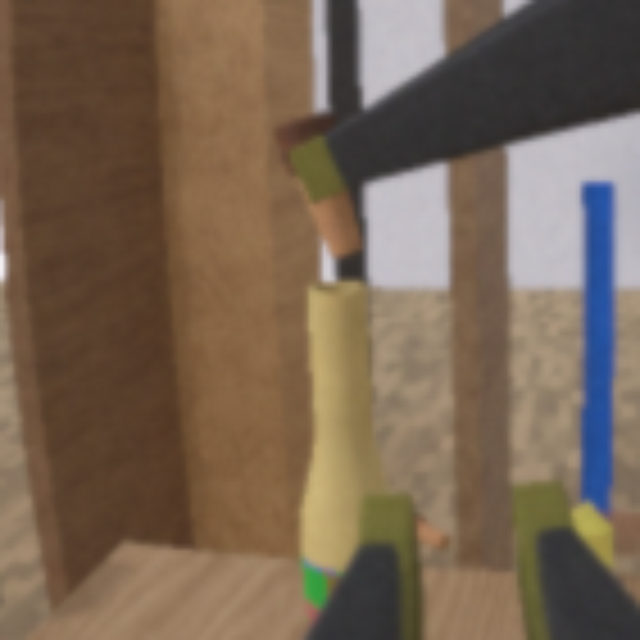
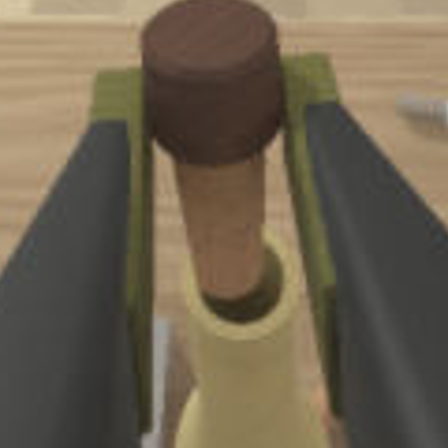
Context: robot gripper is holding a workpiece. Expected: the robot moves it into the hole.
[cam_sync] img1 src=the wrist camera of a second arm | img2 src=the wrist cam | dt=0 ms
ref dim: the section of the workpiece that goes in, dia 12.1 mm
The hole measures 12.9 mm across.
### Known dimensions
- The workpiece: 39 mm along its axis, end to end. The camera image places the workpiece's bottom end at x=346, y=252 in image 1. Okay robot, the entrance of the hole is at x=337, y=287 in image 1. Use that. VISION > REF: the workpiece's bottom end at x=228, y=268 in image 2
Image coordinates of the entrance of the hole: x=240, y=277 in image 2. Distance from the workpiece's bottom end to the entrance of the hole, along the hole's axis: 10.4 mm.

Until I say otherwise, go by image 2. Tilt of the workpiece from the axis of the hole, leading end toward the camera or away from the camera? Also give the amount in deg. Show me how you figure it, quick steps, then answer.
If it were straight, the workpiece would be seen about 25° from end-on
It's seen about 41° from end-on
Its top leans 41 - 25 = 16° away from the camera, so its leading end points toward the camera
Answer: Toward, 16°

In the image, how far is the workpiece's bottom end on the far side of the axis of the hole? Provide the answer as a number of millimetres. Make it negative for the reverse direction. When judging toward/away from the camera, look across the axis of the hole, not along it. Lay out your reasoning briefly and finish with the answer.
Image 2: leading end at x=228, y=268, hole at x=240, y=277
Image 1: leading end at x=346, y=252, hole at x=337, y=287
Let g be the gap along the axis, d the offset away from image 2's camera, and s the offset to the right in image 2
s ≈ -1.6 mm
In image 2 it looks 1.2 mm out along the axis: 0.41 g + 0.91 d + 0.01 s = 1.2
In image 1 it looks 9.7 mm out along the axis: 0.98 g + 0.03 d + 0.2 s = 9.7
Solving: g = 10.3 mm, d = -3.3 mm
Answer: -3.3

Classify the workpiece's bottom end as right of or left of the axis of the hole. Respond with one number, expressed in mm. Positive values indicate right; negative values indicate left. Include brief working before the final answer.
Leading end at x=228, y=268, hole at x=240, y=277
Gap along the axis ≈ 10.4 mm
Pushed straight in, it lands at x=231, y=302
Its miss has a component of 11.2 px left
Scale that way ≈ 6.95 px/mm
Offset = 11.2 / 6.95 = 1.6 mm
Answer: -1.6
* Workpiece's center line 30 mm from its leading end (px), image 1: x=312, y=149
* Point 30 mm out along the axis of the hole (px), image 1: x=332, y=181
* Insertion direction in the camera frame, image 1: [0.03, 0.99, 0.12]
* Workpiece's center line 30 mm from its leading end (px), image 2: x=213, y=90
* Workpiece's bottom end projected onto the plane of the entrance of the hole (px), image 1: x=348, y=288

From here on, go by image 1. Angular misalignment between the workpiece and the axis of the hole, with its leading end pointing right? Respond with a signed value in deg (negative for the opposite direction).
+16

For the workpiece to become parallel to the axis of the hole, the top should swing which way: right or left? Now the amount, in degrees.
Right, 16°

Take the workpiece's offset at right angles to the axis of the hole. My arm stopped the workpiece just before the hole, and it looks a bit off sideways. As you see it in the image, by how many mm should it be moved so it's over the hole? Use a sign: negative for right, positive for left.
+3.0 mm

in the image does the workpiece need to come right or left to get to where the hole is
left
